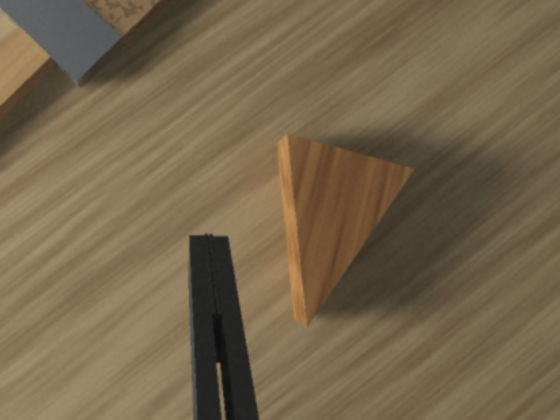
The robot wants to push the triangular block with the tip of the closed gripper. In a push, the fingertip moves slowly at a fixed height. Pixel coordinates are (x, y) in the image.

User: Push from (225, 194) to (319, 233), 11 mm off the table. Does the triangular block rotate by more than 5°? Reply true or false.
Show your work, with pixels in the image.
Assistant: In the image, it goes mostly right.
The center of mass is at (328, 210).
The push's line passes below the center of mass.
Pushing right, below the center of mass, turns it counterclockwise.
Answer: true
